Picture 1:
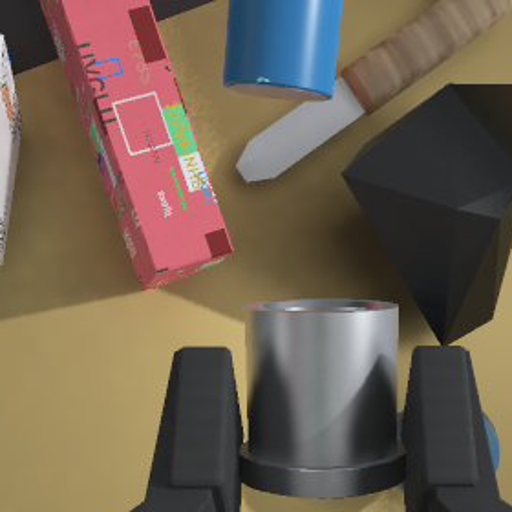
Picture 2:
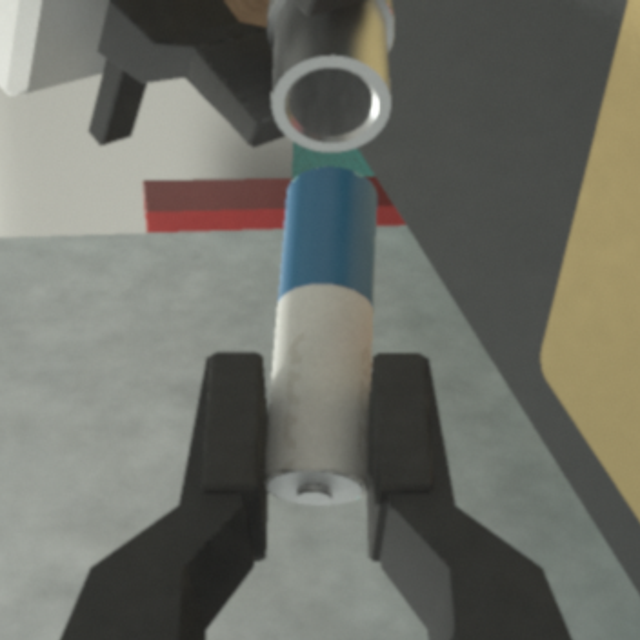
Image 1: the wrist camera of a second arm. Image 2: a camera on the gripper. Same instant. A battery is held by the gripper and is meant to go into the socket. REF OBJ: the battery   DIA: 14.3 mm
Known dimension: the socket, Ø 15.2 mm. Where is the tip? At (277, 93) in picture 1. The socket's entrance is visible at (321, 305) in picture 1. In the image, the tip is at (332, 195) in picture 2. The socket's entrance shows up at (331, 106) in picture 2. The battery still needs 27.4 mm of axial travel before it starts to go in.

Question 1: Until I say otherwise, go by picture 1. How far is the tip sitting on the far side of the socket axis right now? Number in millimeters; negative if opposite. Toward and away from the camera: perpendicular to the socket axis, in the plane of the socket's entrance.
-2.2
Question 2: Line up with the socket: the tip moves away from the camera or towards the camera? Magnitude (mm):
2.2 mm away
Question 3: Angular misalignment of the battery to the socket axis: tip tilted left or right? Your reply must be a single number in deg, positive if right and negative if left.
-6
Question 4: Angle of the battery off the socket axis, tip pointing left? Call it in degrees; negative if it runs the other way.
6
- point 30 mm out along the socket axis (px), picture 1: (320, 74)
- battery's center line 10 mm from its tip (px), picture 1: (285, 10)
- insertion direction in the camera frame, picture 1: [0.00, 0.97, 0.23]
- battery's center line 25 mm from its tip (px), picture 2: (324, 331)
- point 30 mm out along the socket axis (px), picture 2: (332, 233)
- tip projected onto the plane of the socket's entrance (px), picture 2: (331, 78)
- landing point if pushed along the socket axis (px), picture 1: (281, 307)
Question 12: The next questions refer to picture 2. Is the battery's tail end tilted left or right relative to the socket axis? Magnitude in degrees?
3° left
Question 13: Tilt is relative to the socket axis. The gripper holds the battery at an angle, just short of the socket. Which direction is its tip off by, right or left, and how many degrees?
Right, 3 degrees
